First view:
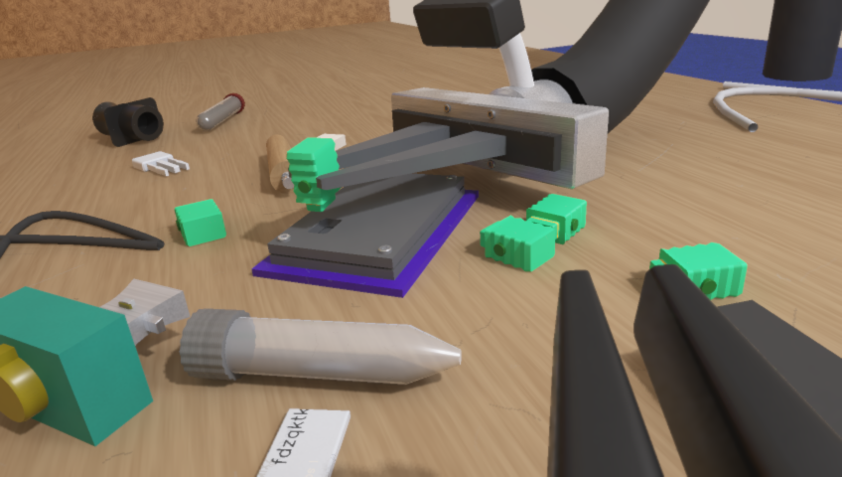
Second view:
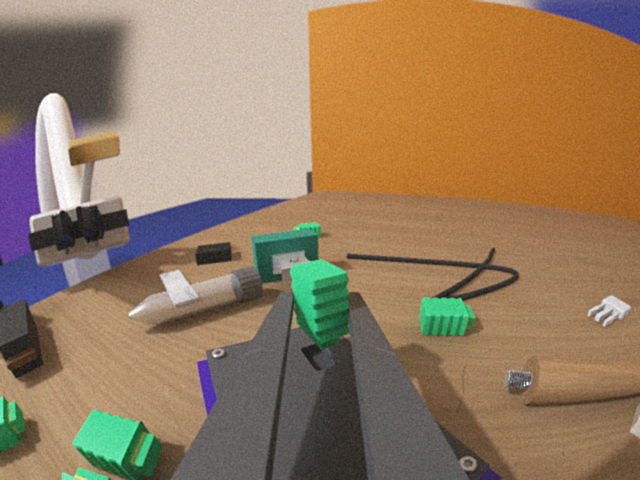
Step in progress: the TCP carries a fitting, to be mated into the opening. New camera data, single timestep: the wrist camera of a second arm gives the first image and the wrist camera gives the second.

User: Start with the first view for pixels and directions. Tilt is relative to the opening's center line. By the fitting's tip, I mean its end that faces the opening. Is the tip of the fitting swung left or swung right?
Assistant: It's swung right.
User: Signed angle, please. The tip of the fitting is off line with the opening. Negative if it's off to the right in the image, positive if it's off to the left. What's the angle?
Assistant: -2°
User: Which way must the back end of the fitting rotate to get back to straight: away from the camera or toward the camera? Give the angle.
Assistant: Away from the camera, 3°
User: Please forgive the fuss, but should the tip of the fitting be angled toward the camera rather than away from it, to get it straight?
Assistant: Yes
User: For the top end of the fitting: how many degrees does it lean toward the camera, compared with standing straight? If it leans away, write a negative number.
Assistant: +3°
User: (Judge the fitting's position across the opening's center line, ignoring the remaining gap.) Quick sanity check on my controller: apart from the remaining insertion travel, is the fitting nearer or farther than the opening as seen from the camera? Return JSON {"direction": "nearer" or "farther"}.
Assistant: {"direction": "farther"}
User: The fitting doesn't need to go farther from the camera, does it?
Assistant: No, it doesn't.
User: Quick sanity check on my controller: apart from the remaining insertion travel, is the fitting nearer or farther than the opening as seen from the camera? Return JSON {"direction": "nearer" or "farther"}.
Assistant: {"direction": "farther"}
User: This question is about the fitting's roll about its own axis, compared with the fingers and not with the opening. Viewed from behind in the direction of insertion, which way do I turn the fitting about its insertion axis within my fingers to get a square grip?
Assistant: Clockwise
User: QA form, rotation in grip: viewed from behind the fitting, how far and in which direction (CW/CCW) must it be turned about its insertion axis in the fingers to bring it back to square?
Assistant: 27° CW
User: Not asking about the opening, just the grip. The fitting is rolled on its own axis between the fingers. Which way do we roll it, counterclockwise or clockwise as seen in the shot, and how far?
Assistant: Clockwise, 27°
